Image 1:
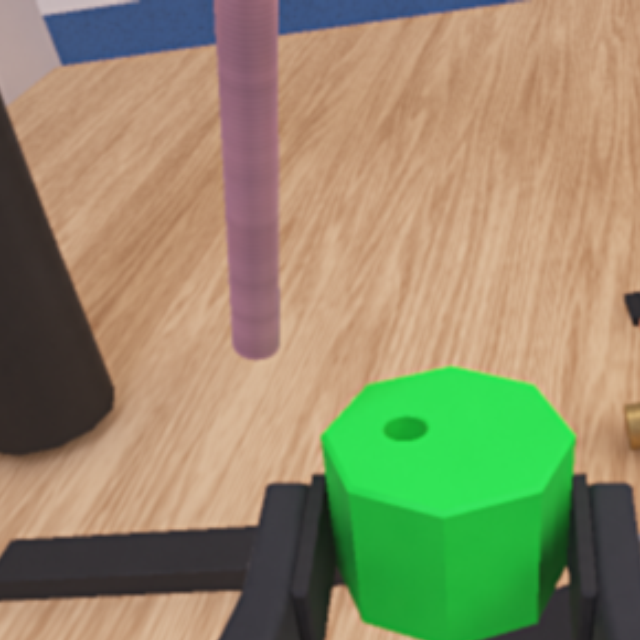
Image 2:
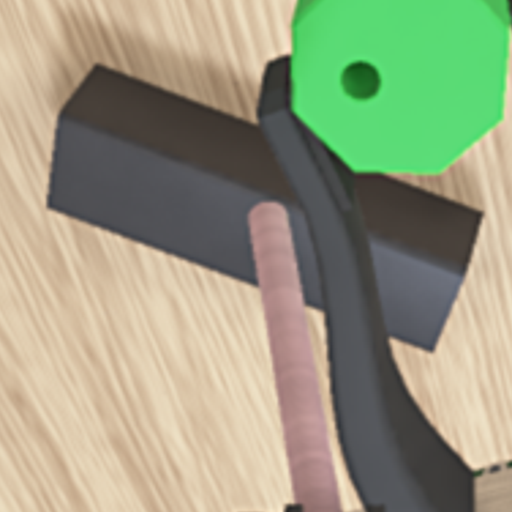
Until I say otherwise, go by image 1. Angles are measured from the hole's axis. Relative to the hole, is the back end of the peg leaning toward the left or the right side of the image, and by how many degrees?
Toward the right side, 6 degrees
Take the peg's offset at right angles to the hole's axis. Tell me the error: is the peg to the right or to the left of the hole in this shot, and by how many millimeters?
To the left, 15.0 millimeters
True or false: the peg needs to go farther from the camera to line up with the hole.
True
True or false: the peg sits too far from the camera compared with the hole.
False
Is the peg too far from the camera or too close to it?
Too close to the camera, by 4.0 mm.
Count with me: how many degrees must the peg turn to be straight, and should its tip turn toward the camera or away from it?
13 degrees, toward the camera.
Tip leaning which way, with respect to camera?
Away from the camera.
